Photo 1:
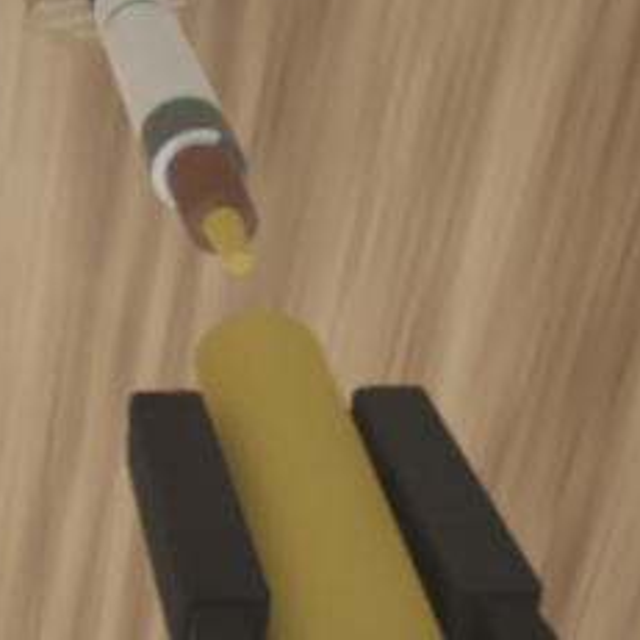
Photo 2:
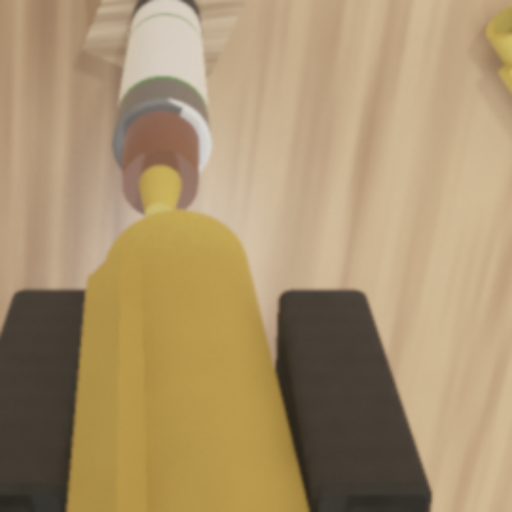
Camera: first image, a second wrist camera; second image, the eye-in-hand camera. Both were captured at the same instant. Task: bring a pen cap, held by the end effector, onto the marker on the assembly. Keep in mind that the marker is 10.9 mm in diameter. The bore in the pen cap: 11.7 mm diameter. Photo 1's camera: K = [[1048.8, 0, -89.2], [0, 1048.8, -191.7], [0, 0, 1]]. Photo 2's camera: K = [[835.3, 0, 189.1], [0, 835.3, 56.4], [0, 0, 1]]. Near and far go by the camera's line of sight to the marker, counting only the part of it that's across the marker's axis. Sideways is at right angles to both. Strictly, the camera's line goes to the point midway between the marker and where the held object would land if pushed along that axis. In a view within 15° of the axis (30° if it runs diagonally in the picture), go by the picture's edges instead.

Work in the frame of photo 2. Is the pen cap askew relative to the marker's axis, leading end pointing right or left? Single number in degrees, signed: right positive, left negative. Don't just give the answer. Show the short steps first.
Leading end at [176, 273]
20 mm back along its center line: [189, 415]
If it were straight, that would be at [176, 417]
The difference has a component of 13.0 px right
At about 12.59 px/mm, that's 13.0 / 12.59 = 1.0 mm
Its tail end leans asin(1.0 / 20) = 3° that way, so its leading end points left
Final answer: -3
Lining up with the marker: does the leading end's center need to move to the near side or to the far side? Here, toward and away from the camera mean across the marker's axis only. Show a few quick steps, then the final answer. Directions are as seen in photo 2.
Photo 2: leading end at [176, 273], marker at [159, 214]
Photo 1: leading end at [257, 360], marker at [239, 263]
Let g be the gap along the axis, d the offset away from photo 2's camera, and s the offset to the right in photo 2
s ≈ 2.0 mm
In photo 2 it looks 5.8 mm out along the axis: 0.5 g + 0.87 d - 0.02 s = 5.8
In photo 1 it looks 10.2 mm out along the axis: 0.67 g - 0.68 d - 0.31 s = 10.2
Solving: g = 14.5 mm, d = -1.6 mm
Final answer: Far side
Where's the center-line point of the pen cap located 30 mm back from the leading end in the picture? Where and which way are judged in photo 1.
[345, 623]
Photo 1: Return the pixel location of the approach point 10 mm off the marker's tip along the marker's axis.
[263, 320]
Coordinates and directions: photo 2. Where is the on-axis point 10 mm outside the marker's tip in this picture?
[157, 261]
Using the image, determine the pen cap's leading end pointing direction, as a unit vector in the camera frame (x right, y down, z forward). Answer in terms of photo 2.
[-0.07, -0.32, 0.94]
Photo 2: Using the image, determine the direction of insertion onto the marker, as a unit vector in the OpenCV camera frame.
[-0.02, -0.33, 0.94]
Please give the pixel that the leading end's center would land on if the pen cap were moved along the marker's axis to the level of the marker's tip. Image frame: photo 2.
[176, 203]
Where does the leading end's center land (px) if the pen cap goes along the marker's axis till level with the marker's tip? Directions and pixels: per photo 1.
[222, 273]
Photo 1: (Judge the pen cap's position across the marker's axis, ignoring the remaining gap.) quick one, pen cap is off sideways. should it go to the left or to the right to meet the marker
to the right
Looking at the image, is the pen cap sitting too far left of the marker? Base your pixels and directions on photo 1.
Yes
